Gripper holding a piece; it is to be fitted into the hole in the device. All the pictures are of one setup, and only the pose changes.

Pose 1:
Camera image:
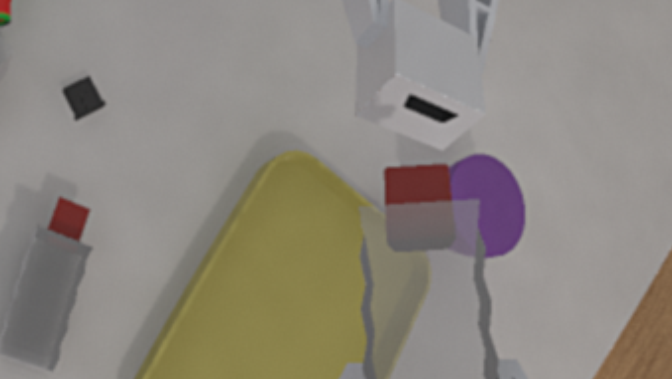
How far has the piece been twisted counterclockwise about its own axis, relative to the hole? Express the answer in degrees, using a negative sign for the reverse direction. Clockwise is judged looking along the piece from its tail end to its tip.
37

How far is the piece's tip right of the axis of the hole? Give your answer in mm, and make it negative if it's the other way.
-4.0

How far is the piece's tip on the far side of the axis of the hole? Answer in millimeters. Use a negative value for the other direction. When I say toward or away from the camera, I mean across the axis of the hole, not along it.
-1.8

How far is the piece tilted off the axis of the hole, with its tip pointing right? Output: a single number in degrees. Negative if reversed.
-1
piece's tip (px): (416, 171)
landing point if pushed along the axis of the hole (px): (413, 106)

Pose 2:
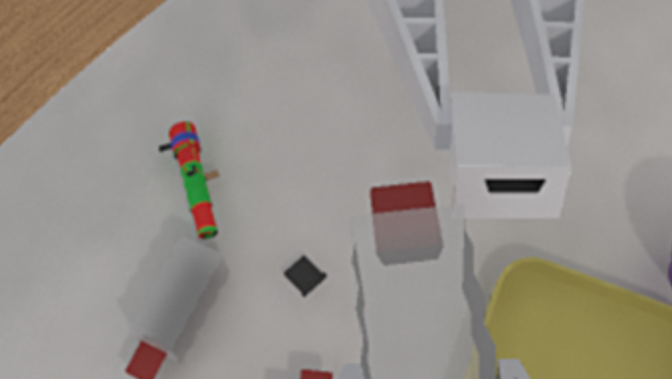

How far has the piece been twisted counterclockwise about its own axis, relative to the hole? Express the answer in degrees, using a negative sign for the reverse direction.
3

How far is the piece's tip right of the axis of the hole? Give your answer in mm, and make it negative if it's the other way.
-29.2

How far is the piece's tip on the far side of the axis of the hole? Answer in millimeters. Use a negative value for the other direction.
-2.5

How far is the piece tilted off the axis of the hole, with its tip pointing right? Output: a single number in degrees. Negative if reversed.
-6
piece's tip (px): (400, 190)
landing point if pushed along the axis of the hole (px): (400, 188)
